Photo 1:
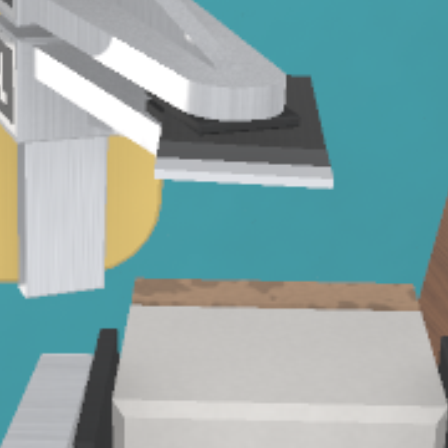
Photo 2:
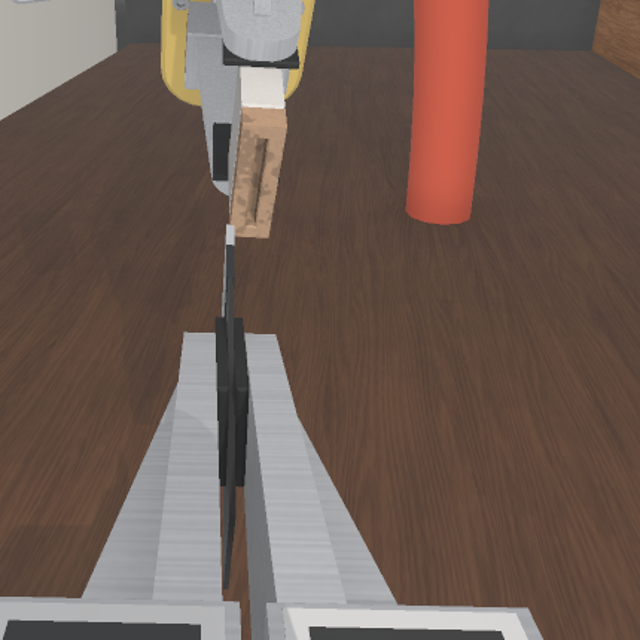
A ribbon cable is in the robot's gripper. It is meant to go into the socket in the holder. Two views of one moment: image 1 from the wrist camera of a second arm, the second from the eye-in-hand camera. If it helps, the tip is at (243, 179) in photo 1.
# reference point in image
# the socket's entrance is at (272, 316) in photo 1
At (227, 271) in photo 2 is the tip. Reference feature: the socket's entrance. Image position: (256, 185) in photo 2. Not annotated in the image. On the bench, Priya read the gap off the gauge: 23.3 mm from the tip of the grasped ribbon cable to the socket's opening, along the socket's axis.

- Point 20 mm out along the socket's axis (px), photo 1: (269, 236)
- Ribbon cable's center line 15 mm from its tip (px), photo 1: (242, 136)
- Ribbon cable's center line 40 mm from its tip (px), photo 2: (228, 529)
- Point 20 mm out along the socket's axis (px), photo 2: (260, 270)
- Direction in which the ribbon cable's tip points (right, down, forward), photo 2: [0.02, -0.71, 0.71]
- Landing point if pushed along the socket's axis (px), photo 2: (226, 171)
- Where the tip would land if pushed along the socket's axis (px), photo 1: (243, 263)
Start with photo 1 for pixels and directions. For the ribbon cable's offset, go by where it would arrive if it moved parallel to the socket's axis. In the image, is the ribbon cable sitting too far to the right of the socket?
No
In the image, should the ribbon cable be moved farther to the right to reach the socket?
Yes
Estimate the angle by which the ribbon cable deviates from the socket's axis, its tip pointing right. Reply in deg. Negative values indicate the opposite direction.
1
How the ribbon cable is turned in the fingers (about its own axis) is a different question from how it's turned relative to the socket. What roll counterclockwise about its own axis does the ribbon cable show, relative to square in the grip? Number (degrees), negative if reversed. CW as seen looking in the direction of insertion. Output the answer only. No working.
0
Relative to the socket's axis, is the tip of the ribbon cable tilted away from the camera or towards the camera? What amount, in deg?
0°
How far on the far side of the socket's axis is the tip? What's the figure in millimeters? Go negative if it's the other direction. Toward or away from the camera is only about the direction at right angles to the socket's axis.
-5.6
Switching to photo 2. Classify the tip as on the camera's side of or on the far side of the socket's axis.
Camera's side
